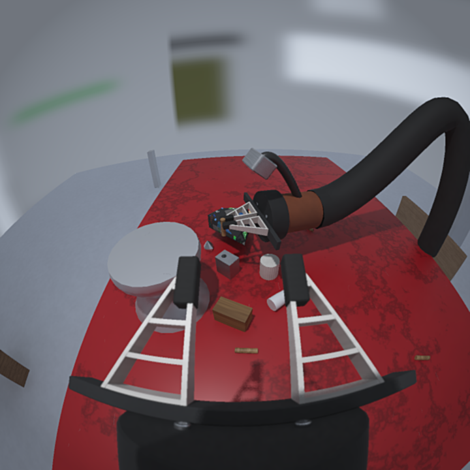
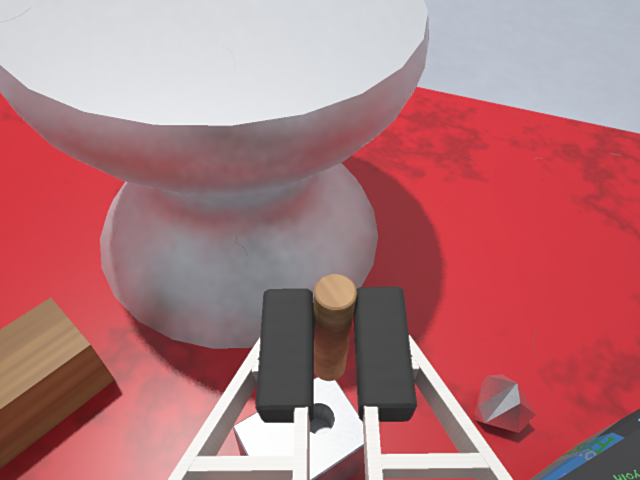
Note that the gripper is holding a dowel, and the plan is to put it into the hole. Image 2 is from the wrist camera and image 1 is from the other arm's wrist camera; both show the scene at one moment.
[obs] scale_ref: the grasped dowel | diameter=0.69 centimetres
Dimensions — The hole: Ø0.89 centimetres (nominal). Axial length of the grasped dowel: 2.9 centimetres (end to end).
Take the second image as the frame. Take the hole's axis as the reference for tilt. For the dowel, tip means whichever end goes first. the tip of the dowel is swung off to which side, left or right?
right

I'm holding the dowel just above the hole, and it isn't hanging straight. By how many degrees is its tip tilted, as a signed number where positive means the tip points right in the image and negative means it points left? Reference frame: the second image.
2°

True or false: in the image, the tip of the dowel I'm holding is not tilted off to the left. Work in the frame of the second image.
True

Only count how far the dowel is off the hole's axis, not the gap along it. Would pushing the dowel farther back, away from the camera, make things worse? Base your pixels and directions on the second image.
No

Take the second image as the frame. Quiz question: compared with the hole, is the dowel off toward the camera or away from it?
Toward it
